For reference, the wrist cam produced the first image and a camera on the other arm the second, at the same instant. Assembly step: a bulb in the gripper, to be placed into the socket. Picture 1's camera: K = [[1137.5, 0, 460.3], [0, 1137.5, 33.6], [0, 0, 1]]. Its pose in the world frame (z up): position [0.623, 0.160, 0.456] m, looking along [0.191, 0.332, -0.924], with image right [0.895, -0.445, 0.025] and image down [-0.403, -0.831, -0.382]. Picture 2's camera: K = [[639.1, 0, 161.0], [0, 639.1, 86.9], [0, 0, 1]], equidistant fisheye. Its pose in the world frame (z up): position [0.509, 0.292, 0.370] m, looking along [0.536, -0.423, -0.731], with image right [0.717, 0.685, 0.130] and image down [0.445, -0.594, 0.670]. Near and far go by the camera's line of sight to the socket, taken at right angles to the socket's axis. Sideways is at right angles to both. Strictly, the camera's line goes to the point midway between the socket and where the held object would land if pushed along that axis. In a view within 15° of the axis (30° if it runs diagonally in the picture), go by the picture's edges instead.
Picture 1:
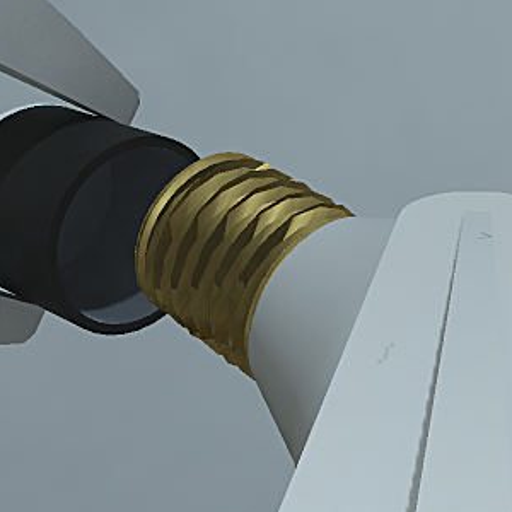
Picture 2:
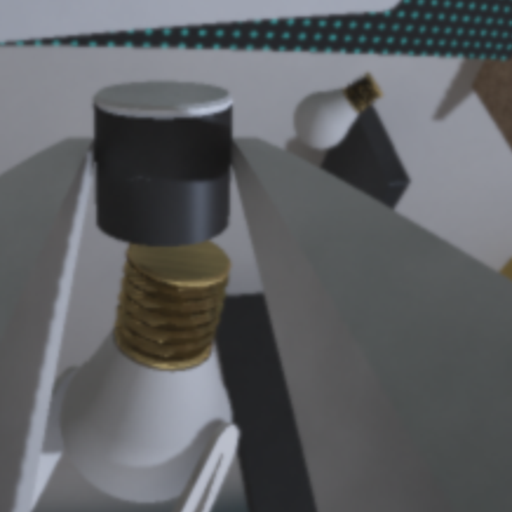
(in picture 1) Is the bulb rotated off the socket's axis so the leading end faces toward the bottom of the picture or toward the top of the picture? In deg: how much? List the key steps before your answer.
Leading end at (204, 229)
20 mm back along its center line: (294, 287)
If it were straight, that would be at (298, 264)
The difference has a component of 23.6 px toward the bottom of the picture
At about 7.53 px/mm, that's 23.6 / 7.53 = 3.1 mm
Its tail end leans asin(3.1 / 20) = 9° that way, so its leading end points toward the top of the picture
Answer: Up, 9°

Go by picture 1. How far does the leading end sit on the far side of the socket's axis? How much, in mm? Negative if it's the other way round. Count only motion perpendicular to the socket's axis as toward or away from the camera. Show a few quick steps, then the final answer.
Picture 1: leading end at (204, 229), socket at (137, 235)
Picture 2: leading end at (180, 253), socket at (162, 219)
Let g be the gap along the axis, d the offset away from picture 1's camera, and s the offset downward in picture 1
s ≈ -4.2 mm
In picture 1 it looks 8.6 mm out along the axis: 0.64 g + 0.77 d + 0.01 s = 8.6
In picture 2 it looks 8.0 mm out along the axis: 0.93 g - 0.37 d = 8.0
Solving: g = 9.8 mm, d = 3.1 mm
Answer: +3.1
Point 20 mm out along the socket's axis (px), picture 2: (162, 296)
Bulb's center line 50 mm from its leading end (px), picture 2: (148, 406)
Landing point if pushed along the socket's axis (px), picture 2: (180, 214)
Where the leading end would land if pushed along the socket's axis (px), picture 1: (163, 214)
